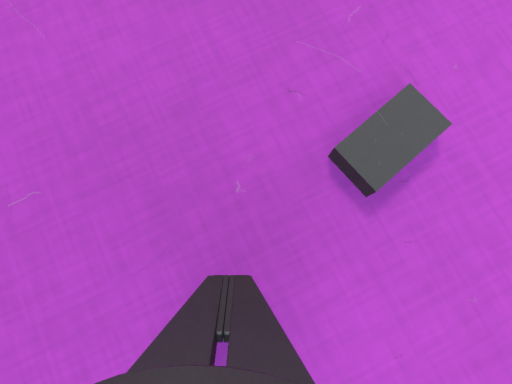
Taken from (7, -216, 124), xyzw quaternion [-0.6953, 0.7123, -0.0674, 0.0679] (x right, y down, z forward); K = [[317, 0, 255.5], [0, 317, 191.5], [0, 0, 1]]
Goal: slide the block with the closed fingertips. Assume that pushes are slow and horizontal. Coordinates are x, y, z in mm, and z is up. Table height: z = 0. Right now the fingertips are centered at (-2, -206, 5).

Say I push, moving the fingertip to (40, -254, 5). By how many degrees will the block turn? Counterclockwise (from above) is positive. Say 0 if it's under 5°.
0

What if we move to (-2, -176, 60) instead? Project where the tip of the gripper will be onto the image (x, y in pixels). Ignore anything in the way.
(50, 304)

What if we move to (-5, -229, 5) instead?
(294, 286)
